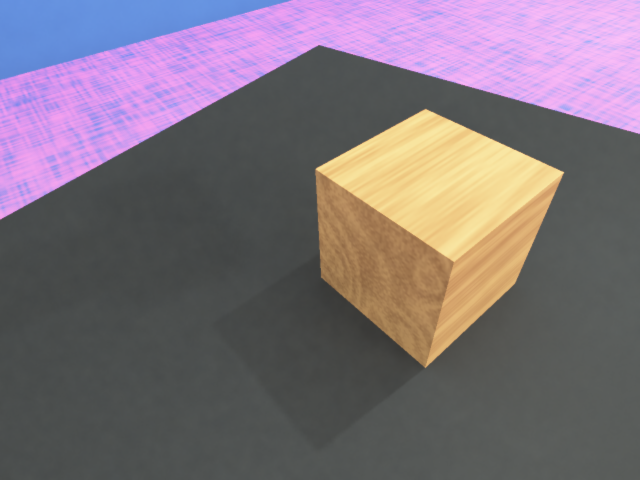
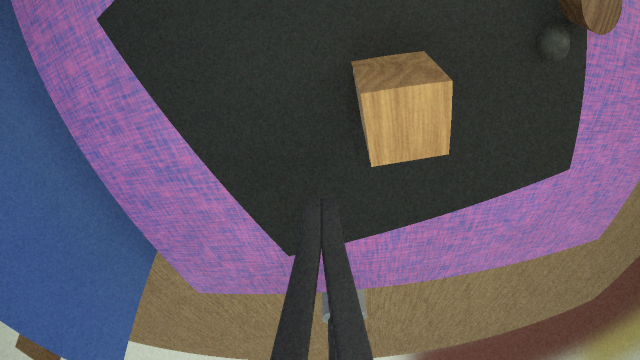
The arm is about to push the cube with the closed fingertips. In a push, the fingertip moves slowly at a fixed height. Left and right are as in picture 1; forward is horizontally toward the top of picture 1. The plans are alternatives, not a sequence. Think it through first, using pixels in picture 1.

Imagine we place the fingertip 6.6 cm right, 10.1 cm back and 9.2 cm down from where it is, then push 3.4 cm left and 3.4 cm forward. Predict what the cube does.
Center of mass: (425, 232)
Path: (573, 336) to (439, 256)
Looking along the push, its line passes 1.0 cm left of the center of mass.
Pushing on the left turns it clockwise.
Answer: It slides, and turns clockwise by about 15° (seen from above).

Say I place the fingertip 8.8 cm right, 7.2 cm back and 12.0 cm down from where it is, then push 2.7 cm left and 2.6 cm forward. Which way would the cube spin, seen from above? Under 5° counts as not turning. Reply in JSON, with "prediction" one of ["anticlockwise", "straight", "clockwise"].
Center of mass: (425, 232)
Path: (574, 312) to (486, 264)
Looking along the push, its line passes 2.4 cm right of the center of mass.
Pushing on the right turns it counterclockwise.
Answer: {"prediction": "anticlockwise"}

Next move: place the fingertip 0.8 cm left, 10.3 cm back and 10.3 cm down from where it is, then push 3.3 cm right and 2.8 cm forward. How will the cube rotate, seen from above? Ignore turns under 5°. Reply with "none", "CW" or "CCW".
Center of mass: (425, 232)
Path: (329, 365) to (419, 293)
Looking along the push, its line passes 1.5 cm right of the center of mass.
Pushing on the right turns it counterclockwise.
Answer: CCW
